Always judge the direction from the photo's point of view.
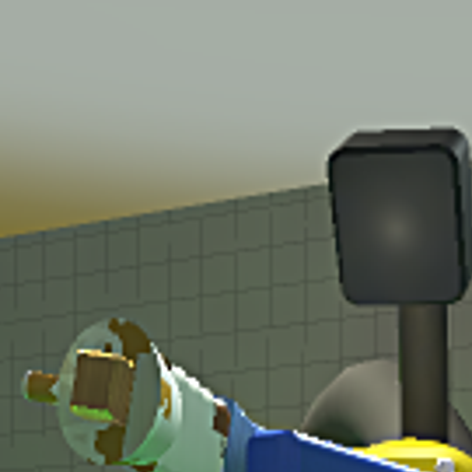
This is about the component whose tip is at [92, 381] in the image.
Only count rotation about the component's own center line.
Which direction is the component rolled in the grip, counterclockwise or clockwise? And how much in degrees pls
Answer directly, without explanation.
clockwise, 10°
